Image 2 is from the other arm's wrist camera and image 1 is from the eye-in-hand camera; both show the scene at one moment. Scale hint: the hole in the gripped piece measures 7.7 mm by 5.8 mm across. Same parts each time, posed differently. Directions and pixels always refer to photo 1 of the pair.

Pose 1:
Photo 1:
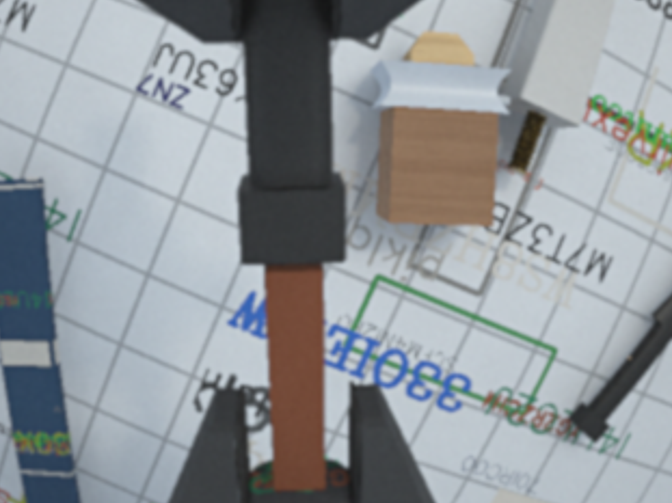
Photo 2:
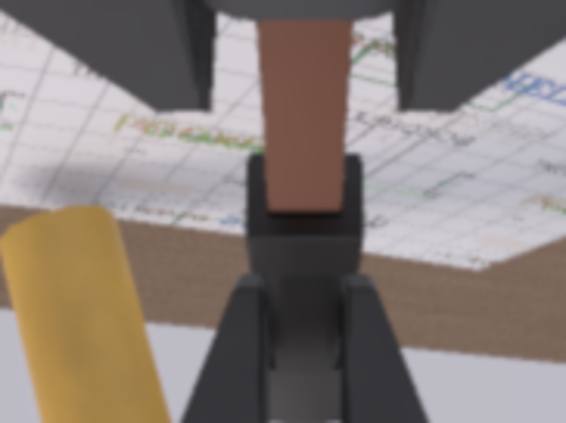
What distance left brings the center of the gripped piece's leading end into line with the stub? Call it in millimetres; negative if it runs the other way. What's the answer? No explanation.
0.0
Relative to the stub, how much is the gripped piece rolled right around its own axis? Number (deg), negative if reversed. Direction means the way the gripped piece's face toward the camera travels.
0.0
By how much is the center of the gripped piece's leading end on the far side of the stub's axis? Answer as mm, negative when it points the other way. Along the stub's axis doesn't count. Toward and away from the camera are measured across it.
0.0
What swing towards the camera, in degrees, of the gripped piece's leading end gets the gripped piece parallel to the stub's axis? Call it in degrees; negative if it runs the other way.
0.0
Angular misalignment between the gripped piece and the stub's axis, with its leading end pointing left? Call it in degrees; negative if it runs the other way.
0.0
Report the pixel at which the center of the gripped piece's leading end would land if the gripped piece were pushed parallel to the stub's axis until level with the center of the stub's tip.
(293, 258)
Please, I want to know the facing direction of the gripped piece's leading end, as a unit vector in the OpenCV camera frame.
[0.03, 0.97, 0.23]

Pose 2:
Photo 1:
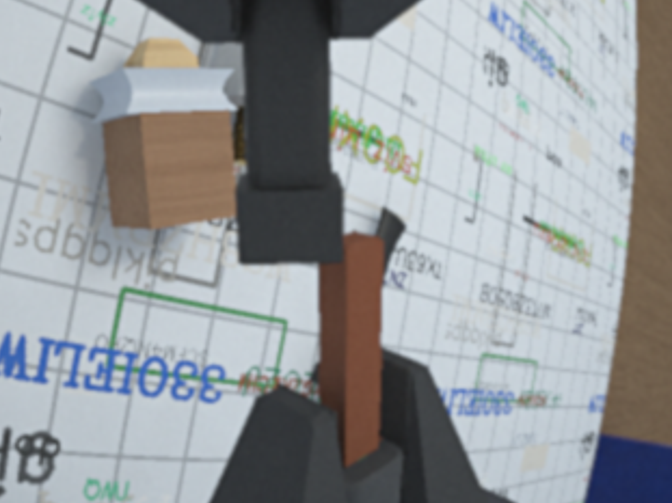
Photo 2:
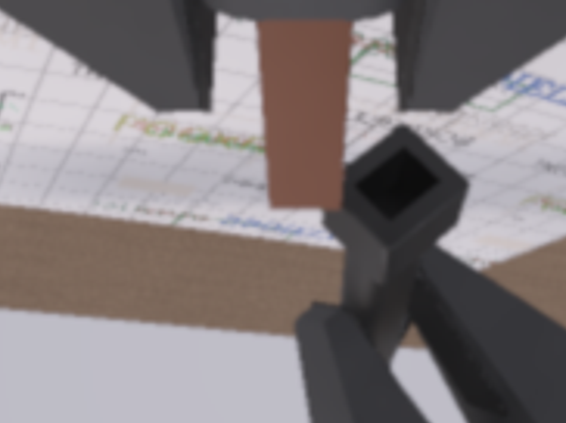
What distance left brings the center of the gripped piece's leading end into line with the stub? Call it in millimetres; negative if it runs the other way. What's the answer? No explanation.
-7.8
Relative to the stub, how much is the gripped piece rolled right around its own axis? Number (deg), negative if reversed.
-41.2
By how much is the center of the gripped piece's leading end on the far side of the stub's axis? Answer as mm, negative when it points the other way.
-6.1
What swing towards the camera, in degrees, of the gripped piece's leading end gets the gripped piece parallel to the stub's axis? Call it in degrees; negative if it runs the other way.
0.3
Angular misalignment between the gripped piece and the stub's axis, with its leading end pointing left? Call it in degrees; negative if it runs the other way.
0.6
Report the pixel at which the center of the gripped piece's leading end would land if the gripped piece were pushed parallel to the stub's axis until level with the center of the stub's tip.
(290, 253)
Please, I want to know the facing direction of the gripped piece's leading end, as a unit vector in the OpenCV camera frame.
[0.02, 0.97, 0.24]

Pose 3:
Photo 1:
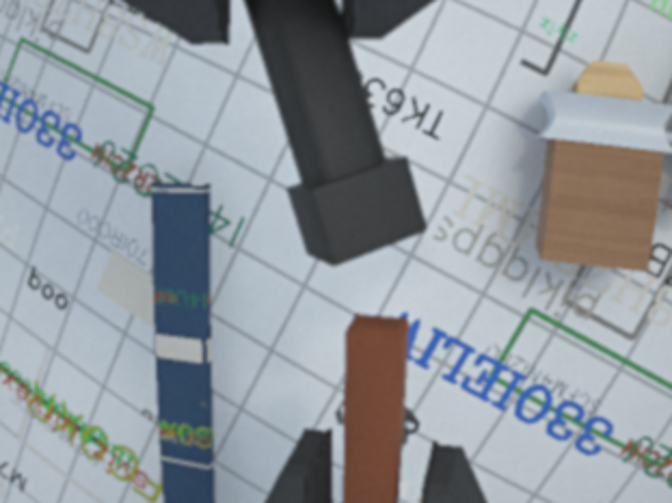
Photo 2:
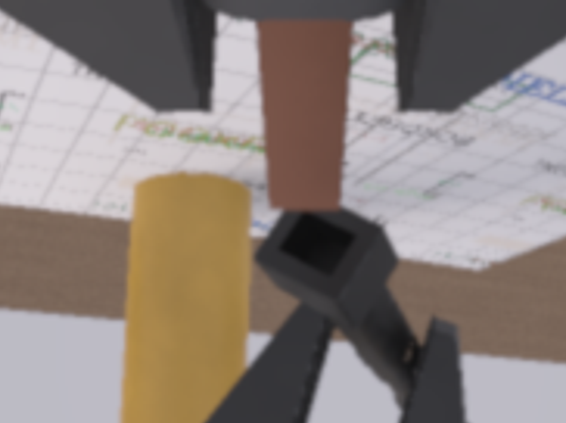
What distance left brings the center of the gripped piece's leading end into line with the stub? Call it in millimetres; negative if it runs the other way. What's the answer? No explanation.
-1.6
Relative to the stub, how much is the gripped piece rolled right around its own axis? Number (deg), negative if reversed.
33.9
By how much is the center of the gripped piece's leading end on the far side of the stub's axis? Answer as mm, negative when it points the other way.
-0.8
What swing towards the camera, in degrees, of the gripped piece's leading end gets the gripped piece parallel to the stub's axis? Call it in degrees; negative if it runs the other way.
-4.0
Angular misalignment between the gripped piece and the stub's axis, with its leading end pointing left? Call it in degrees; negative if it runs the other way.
-16.4
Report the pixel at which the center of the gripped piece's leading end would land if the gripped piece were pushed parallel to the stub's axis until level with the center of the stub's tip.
(365, 324)
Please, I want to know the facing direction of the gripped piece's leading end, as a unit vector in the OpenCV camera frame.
[0.30, 0.95, 0.12]

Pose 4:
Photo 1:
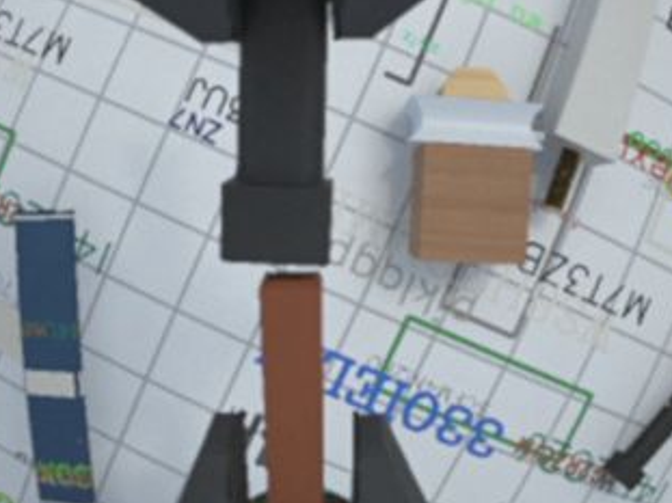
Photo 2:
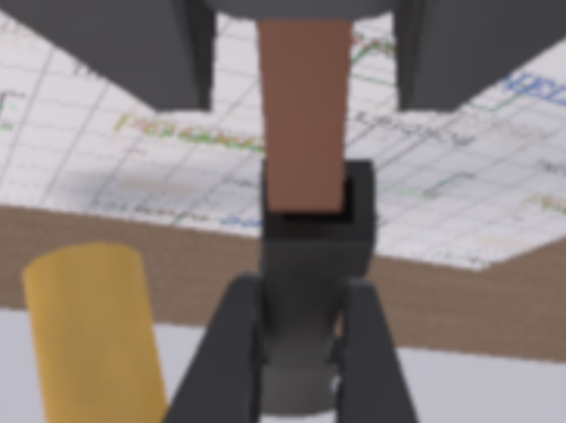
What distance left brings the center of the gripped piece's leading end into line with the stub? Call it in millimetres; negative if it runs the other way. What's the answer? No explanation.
-1.5
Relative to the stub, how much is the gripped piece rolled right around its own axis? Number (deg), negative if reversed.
-0.3
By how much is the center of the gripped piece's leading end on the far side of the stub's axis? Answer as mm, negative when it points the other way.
0.4
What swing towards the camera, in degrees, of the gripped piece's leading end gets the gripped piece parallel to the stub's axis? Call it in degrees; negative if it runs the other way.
-0.9
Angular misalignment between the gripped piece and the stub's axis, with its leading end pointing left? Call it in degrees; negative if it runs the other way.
3.2
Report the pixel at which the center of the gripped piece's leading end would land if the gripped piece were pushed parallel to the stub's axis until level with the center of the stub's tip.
(278, 275)
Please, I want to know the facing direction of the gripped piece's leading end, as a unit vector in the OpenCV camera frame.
[-0.03, 0.99, 0.14]

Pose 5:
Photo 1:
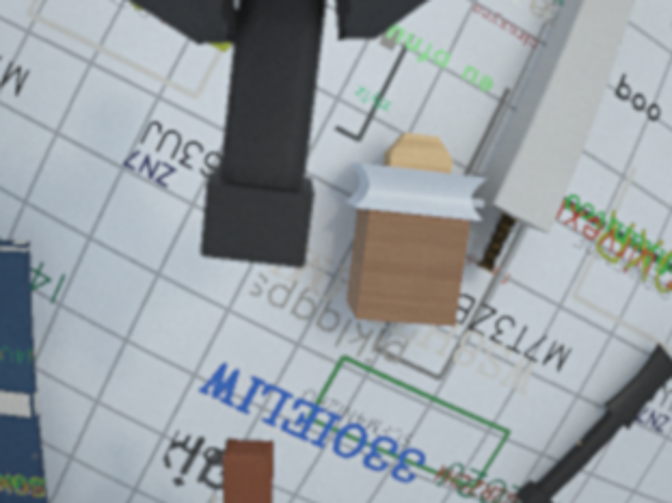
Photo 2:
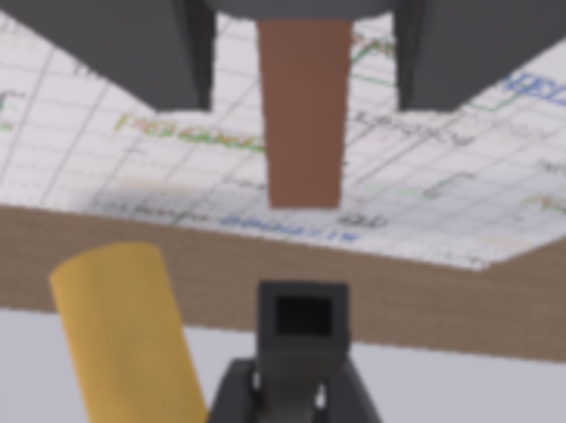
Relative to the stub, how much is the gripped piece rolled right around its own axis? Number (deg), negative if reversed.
-0.3
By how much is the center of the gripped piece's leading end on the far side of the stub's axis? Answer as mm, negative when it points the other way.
-2.1
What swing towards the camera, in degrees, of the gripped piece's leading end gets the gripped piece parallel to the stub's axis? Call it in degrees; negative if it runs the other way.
0.0
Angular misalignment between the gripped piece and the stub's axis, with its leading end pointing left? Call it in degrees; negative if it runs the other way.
4.5
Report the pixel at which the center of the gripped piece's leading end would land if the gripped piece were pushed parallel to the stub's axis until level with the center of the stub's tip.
(249, 454)
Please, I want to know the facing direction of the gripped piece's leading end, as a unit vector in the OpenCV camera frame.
[-0.12, 0.97, 0.22]

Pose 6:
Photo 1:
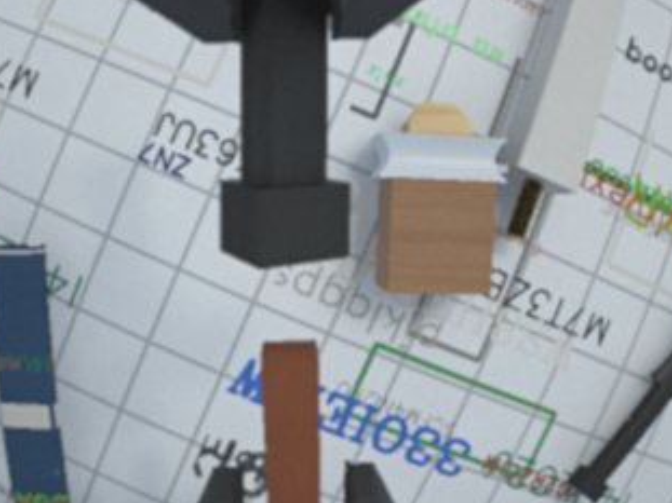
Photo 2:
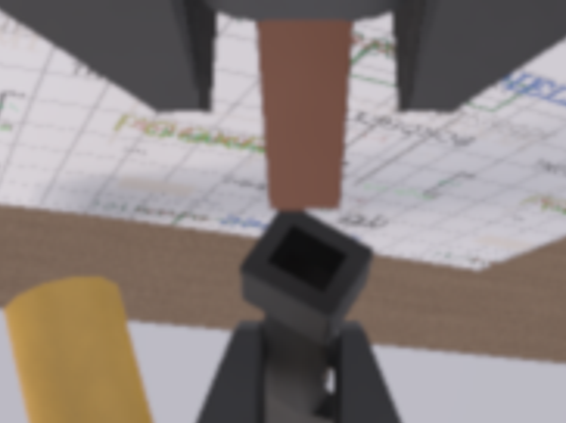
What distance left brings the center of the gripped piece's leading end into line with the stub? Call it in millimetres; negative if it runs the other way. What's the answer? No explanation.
-0.4
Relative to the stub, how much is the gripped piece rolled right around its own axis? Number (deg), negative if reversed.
30.5
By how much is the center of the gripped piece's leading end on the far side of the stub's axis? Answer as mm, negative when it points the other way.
-2.1
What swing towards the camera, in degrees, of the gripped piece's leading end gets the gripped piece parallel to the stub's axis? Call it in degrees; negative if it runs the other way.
0.0
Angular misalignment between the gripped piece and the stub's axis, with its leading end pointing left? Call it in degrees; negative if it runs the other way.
2.1
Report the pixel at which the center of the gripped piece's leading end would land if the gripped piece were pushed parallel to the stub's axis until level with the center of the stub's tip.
(286, 351)
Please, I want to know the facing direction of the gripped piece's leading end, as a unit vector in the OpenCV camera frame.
[0.00, 0.99, 0.14]
